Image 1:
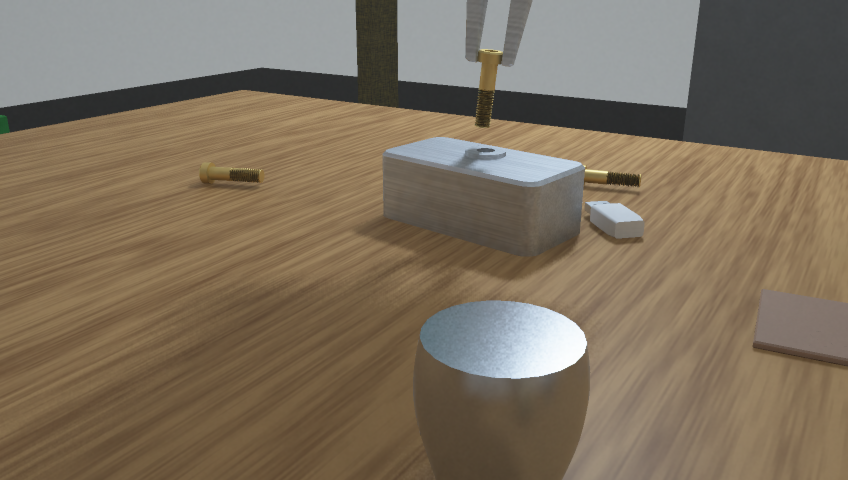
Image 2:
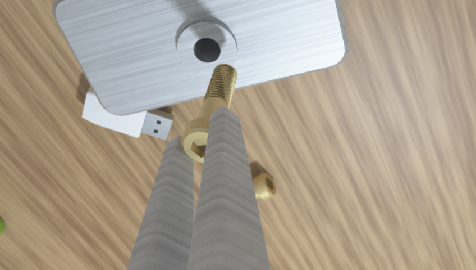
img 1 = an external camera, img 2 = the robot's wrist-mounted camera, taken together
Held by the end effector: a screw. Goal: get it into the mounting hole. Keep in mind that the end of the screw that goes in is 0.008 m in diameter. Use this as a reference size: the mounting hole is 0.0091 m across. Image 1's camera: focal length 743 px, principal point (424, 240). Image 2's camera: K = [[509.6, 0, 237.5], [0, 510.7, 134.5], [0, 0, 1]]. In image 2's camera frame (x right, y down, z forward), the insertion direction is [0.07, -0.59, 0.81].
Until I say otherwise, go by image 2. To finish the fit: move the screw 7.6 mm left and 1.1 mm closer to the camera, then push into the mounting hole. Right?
Not yet. Swing the screw's rear end 3° right and 4° closer to the camera, pivoting on its tip. Then make that move, and slide it straight in.
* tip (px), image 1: (482, 126)
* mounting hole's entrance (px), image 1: (485, 150)
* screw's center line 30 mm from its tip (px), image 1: (489, 64)
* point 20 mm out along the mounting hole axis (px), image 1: (486, 109)
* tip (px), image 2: (225, 73)
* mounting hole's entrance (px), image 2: (207, 50)
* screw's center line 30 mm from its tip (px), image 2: (207, 132)
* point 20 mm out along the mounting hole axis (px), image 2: (198, 80)
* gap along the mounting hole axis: 10.3 mm
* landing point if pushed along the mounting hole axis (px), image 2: (228, 58)
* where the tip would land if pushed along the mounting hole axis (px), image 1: (481, 146)
